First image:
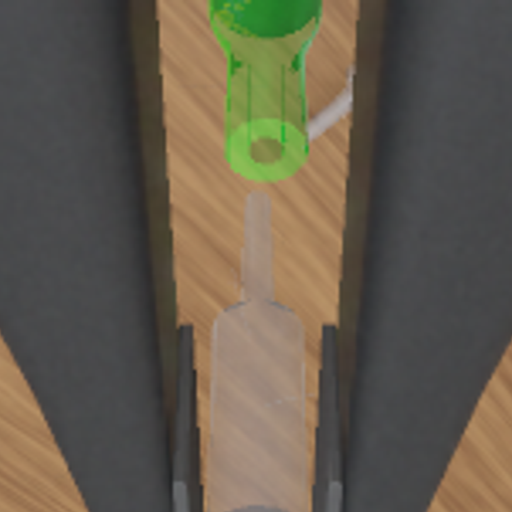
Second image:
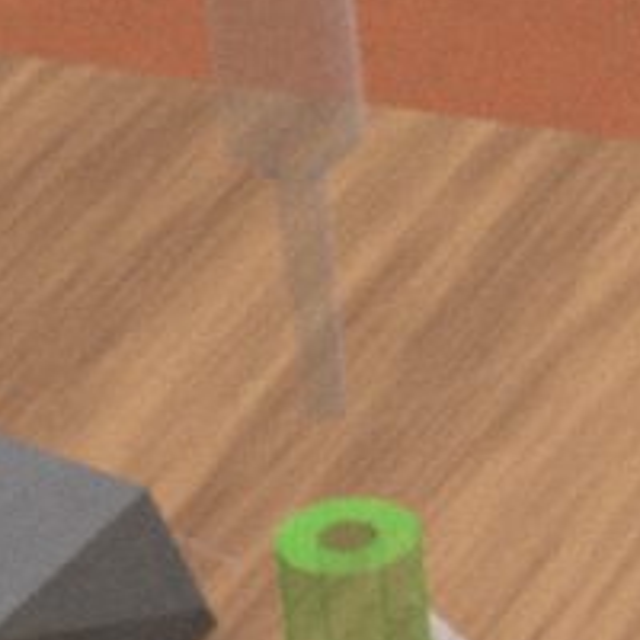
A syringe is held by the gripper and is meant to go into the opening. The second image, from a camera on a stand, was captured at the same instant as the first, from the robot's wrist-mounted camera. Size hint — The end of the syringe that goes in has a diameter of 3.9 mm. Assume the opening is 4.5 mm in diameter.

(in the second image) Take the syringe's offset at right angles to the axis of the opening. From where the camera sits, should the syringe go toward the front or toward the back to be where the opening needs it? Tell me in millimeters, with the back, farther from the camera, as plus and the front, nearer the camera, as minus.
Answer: -1 mm
